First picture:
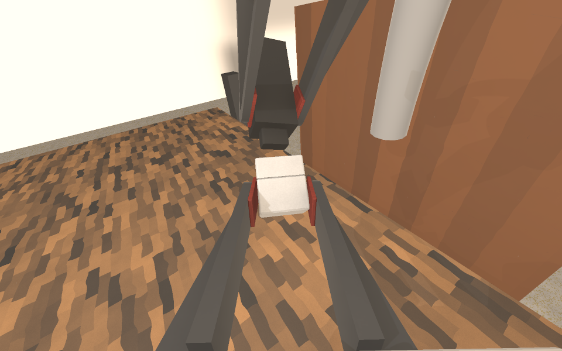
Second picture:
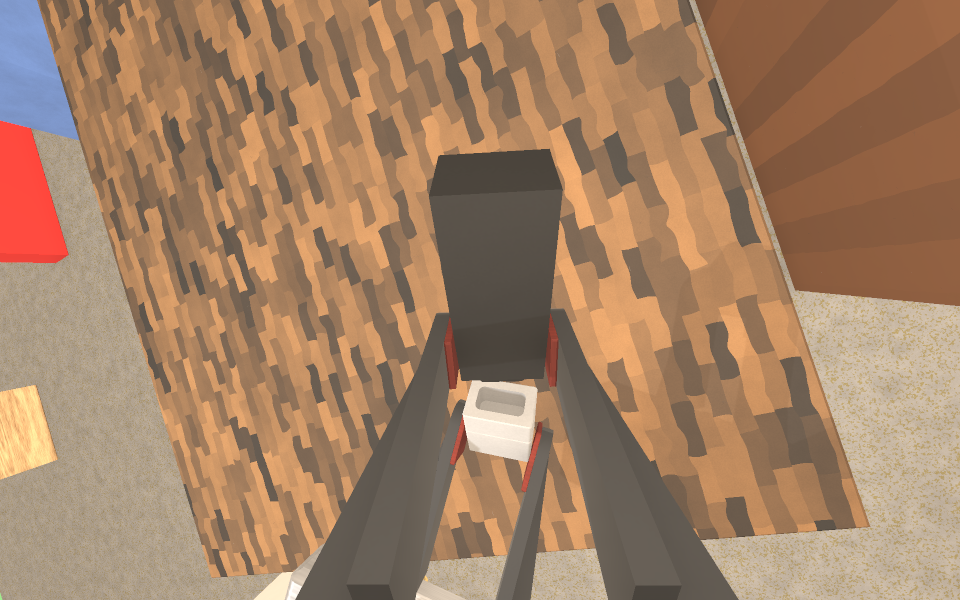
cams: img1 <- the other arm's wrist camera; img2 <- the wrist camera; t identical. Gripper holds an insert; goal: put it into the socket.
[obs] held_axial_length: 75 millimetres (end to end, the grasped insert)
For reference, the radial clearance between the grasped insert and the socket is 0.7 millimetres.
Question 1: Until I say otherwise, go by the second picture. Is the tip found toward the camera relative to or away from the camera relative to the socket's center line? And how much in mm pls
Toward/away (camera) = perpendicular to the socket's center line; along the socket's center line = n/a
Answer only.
Away, 5 mm
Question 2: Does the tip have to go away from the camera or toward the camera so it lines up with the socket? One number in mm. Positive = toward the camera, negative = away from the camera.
5
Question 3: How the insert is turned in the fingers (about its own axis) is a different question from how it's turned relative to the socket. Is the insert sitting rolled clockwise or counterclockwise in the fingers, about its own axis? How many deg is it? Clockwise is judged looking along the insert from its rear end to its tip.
0 deg
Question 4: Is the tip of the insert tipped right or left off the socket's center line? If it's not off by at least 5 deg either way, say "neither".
neither
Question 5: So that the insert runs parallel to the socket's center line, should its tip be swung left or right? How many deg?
0 deg
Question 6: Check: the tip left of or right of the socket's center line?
Right
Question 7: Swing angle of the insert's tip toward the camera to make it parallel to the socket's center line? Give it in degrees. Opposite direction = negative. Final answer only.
0
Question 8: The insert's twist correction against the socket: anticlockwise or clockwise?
The twist correction is clockwise.
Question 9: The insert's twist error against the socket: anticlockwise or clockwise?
The twist error is anticlockwise.
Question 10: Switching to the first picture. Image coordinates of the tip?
[274, 146]
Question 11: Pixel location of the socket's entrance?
[277, 161]
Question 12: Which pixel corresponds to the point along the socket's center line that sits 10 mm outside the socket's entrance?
[275, 146]
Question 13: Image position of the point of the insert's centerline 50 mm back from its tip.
[266, 79]
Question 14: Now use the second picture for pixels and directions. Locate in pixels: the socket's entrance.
[500, 400]
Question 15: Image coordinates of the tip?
[501, 372]
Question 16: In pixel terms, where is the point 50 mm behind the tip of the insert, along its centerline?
[497, 262]
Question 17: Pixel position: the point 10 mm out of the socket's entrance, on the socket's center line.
[500, 386]
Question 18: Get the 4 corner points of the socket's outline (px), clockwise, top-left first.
[480, 385], [526, 393], [522, 417], [473, 408]
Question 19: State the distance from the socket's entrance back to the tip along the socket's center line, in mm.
12 mm
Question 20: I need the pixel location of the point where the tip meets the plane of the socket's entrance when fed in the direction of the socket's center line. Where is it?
[502, 389]
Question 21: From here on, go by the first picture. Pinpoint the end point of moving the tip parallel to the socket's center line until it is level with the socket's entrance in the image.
[276, 164]
